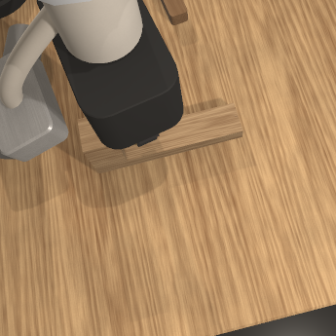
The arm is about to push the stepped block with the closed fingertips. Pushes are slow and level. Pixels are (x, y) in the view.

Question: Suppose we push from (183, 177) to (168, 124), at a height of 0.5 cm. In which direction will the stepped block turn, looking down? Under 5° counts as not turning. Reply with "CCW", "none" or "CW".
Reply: CCW

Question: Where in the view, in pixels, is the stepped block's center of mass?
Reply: (143, 138)
